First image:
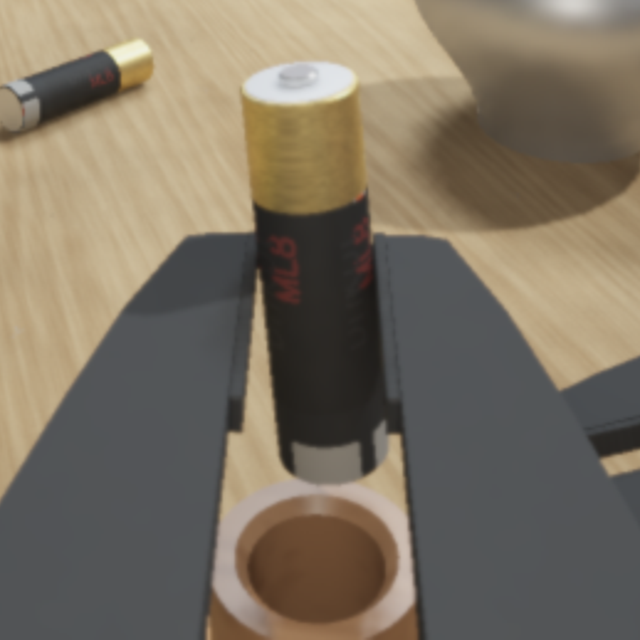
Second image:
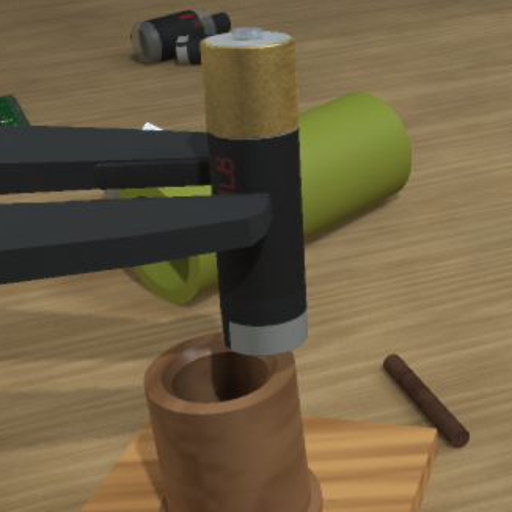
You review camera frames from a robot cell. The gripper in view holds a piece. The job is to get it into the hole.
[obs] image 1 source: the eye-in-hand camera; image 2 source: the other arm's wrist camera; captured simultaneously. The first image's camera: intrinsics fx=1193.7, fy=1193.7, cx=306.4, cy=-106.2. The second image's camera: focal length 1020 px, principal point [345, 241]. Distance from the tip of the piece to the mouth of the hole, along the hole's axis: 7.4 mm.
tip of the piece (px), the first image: [333, 450]
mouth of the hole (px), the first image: [316, 554]
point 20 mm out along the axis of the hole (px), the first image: [318, 413]
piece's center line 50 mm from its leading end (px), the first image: [299, 81]
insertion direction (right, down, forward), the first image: [-0.01, 0.97, 0.24]
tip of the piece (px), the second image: [265, 338]
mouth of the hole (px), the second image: [219, 369]
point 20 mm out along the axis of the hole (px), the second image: [203, 267]
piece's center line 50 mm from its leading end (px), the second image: [247, 38]
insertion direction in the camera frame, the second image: [0.08, 0.90, 0.43]
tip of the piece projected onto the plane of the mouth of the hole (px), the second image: [270, 375]
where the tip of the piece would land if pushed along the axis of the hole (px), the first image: [333, 498]

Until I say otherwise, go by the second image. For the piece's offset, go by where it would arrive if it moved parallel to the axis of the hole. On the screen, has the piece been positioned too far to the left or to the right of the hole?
It has been positioned too far to the right.

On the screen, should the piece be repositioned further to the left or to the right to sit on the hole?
It should be repositioned further to the left.

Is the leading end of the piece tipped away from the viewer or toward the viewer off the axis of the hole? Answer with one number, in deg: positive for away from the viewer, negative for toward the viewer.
-5

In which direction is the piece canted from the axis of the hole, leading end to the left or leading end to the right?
left

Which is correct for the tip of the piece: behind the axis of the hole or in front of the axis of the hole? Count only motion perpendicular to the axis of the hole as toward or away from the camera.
in front

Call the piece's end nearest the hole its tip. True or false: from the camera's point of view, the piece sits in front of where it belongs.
True
